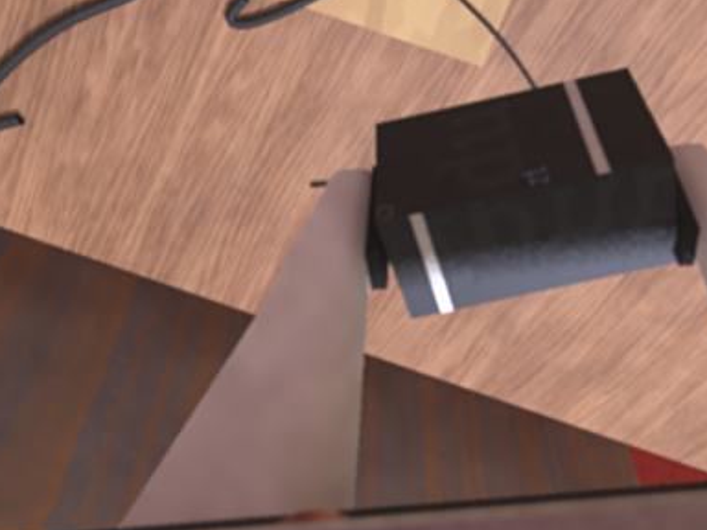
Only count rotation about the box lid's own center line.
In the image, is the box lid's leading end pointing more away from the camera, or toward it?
away
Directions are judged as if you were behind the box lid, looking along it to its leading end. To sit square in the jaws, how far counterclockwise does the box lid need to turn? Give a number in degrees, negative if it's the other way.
-8
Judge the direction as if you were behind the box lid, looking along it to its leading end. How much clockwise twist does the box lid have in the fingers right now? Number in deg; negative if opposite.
-8
